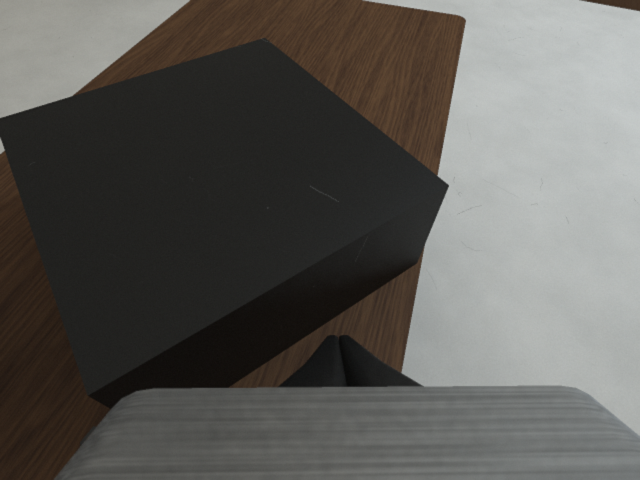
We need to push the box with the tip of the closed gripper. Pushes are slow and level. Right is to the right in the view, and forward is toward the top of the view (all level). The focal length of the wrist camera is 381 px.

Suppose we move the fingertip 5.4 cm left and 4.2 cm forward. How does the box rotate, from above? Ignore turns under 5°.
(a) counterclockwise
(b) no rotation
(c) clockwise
c

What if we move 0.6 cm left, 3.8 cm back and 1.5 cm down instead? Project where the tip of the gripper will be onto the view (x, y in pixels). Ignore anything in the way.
[320, 479]

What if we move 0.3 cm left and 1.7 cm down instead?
[326, 365]

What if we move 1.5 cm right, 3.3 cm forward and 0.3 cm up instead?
[372, 269]

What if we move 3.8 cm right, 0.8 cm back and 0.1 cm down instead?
[448, 373]
